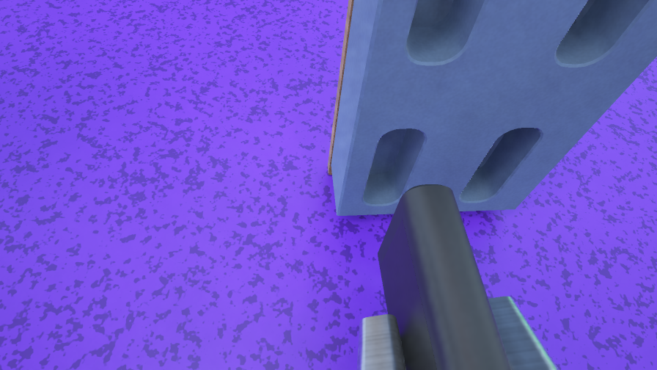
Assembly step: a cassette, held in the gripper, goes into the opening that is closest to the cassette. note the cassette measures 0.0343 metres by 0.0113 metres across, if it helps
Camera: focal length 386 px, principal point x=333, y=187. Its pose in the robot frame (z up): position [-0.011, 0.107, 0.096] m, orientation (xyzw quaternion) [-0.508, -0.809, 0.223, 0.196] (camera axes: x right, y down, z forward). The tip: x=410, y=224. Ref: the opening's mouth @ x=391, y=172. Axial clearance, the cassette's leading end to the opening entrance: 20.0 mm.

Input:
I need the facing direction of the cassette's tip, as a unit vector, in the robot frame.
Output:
[-0.87, -0.49, -0.02]

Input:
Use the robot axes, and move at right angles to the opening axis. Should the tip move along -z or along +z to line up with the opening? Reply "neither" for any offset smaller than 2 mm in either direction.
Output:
-z

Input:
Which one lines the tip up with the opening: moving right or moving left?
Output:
left

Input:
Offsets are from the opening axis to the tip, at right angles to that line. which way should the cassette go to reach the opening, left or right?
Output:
left

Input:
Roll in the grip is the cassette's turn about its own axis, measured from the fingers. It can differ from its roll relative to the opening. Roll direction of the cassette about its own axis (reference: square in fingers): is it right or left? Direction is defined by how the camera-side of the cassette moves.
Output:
right

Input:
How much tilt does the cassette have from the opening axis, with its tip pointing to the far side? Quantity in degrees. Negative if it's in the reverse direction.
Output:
1

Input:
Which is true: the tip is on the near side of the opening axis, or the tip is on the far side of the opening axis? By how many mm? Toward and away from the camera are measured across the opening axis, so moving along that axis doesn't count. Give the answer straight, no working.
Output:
near side, 6.5 mm

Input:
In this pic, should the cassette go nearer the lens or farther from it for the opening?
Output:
Farther

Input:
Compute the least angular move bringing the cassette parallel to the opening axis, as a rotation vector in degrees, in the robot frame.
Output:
[-1, 1, 0]

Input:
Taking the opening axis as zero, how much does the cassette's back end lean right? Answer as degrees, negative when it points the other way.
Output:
0

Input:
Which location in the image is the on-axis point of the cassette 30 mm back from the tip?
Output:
x=442, y=359

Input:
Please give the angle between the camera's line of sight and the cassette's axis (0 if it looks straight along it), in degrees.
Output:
62°

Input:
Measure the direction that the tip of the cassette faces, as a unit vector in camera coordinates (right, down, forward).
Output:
[-0.09, -0.82, 0.57]
